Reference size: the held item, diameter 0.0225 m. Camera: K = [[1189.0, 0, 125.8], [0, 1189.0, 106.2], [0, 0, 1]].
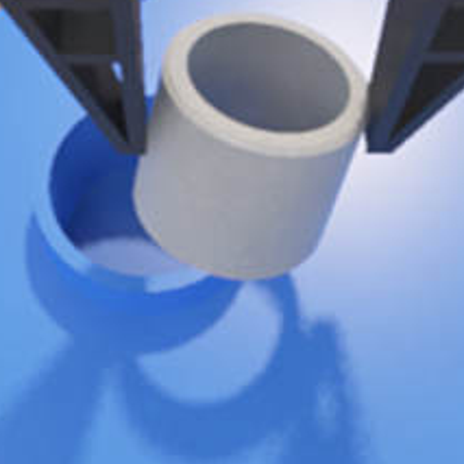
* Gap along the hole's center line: 7 mm
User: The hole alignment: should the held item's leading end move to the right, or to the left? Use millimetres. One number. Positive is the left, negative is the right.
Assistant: 10
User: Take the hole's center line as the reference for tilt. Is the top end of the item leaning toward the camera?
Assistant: No
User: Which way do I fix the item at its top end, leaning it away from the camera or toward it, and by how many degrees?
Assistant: Toward the camera, 20°
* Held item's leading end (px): (229, 203)
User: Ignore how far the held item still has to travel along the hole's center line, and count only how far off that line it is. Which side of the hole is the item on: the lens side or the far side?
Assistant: the lens side
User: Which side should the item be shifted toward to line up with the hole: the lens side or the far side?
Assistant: the far side
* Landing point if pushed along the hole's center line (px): (227, 225)
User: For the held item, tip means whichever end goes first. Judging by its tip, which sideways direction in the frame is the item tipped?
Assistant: Left
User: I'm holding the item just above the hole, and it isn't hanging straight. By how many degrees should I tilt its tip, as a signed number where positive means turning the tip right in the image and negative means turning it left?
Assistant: 10°
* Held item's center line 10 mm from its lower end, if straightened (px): (232, 166)
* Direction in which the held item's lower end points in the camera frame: [-0.15, 0.73, 0.67]
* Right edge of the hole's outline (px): (246, 181)
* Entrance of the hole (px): (147, 181)
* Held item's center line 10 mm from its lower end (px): (248, 142)
